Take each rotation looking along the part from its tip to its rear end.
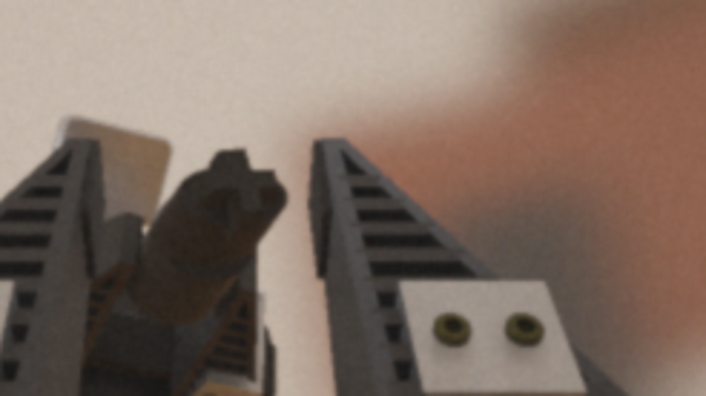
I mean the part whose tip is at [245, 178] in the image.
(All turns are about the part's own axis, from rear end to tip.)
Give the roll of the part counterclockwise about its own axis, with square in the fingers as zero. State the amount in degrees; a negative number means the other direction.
17

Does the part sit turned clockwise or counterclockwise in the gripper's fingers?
counterclockwise
